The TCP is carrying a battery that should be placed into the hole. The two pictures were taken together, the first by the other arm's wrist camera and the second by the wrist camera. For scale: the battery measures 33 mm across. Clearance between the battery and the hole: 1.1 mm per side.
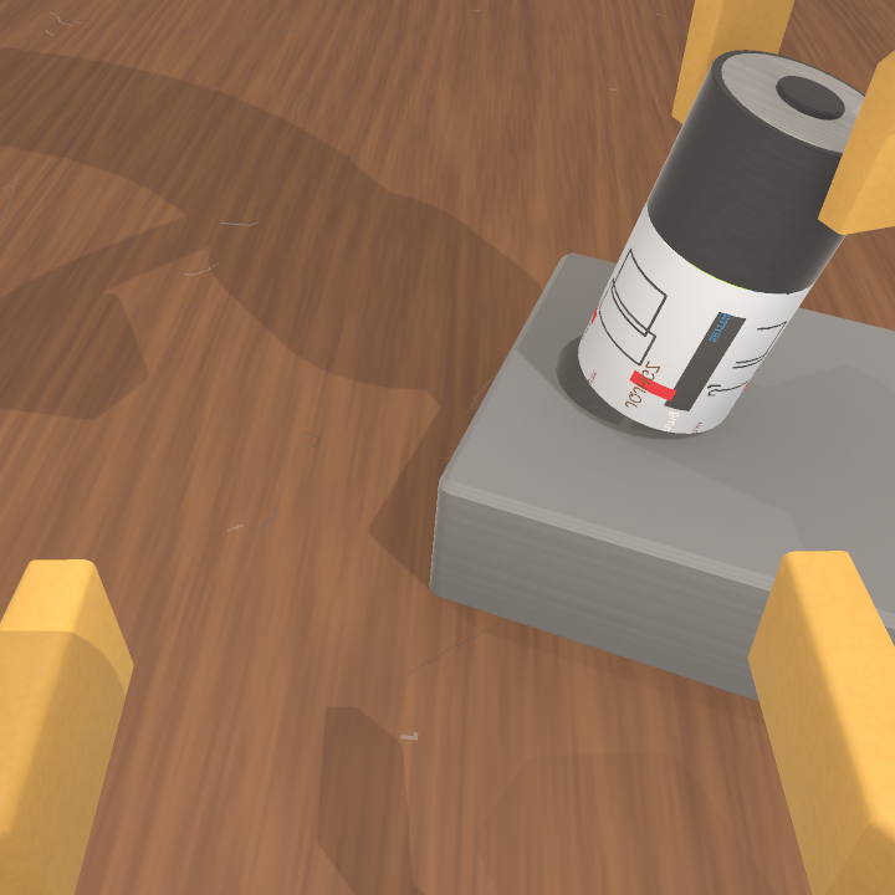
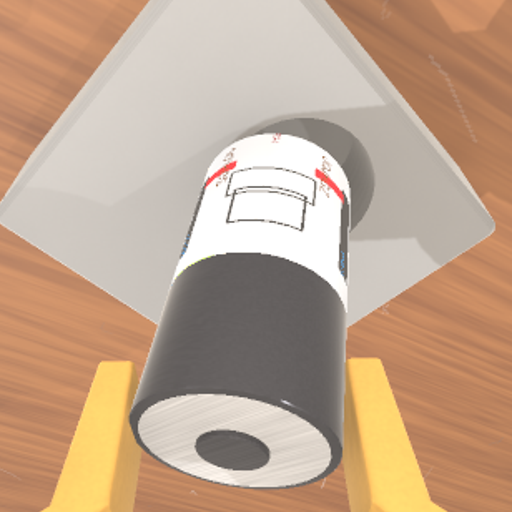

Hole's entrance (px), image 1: (639, 376)
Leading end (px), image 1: (654, 375)
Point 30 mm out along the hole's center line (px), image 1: (670, 251)
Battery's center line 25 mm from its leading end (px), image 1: (708, 278)
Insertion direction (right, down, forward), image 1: [-0.07, 0.74, 0.67]
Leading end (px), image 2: (276, 198)
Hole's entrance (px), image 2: (298, 191)
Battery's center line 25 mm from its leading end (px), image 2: (262, 277)
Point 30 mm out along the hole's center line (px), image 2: (311, 270)
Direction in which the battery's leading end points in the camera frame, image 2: [0.15, -0.76, 0.64]
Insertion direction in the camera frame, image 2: [-0.01, -0.67, 0.74]
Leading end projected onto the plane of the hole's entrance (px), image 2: (275, 188)
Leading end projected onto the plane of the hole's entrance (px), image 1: (649, 393)

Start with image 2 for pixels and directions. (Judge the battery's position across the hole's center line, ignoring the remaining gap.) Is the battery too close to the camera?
Yes.

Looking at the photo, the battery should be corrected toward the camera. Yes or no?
No

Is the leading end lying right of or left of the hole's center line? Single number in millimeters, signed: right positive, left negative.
-5

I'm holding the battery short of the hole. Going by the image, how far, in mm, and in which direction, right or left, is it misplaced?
5 mm, left

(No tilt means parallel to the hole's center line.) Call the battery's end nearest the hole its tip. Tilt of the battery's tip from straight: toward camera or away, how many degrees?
Toward, 6°

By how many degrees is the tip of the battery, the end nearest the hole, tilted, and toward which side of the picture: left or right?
10° to the right

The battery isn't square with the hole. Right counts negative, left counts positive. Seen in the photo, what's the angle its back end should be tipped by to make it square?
-10°
